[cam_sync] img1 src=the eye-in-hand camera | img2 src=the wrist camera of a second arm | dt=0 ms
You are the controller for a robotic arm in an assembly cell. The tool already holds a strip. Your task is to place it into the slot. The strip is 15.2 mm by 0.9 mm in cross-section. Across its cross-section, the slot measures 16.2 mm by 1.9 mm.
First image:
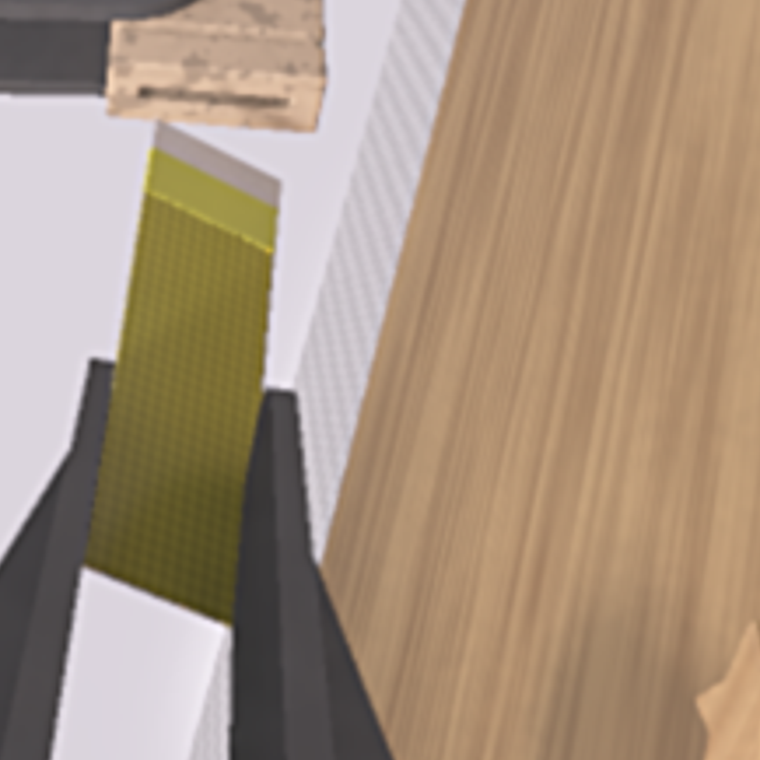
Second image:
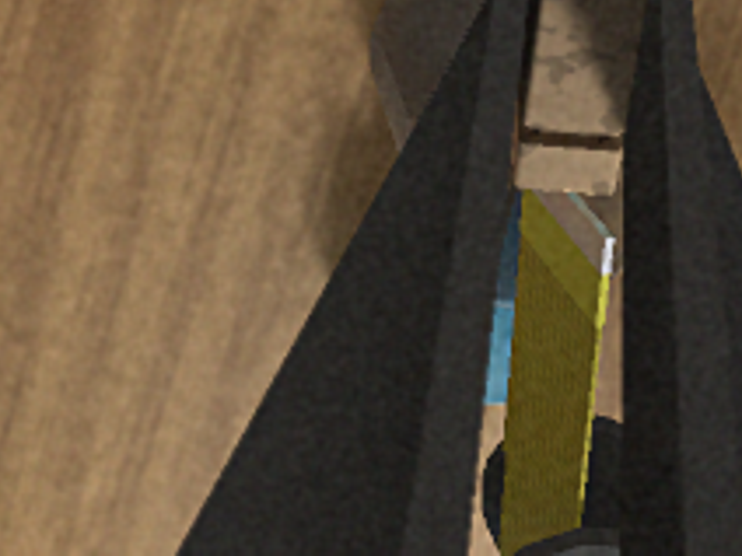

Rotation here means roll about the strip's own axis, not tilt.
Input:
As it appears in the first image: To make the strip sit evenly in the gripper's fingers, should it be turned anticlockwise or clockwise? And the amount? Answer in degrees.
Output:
anticlockwise, 24.1 deg

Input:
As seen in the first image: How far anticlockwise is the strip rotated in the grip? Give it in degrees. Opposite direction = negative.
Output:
-24.1
